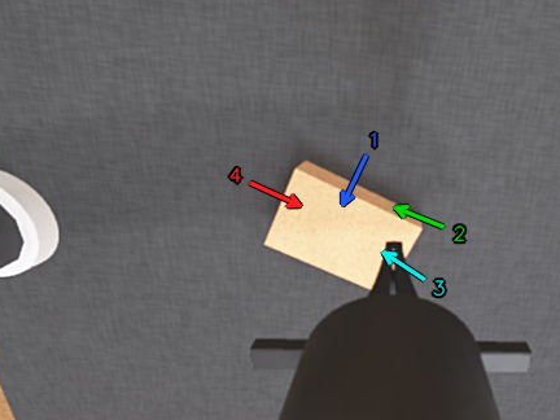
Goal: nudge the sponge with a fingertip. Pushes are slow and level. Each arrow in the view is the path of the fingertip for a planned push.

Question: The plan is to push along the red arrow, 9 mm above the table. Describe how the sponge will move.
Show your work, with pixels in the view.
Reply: The push goes from (251, 183) to (299, 205).
In the view, it goes mostly right.
The center of mass is at (345, 229).
The push's line passes through the center of mass.
Pushing right, through the center of mass, slides it with almost no turn.
Answer: It slides along with almost no turn.
